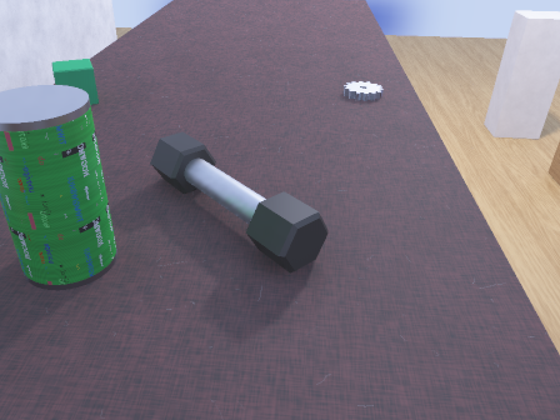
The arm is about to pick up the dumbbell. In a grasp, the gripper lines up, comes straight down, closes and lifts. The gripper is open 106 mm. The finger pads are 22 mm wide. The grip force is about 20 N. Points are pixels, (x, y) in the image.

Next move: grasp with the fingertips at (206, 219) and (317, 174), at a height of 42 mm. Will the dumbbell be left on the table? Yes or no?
Yes
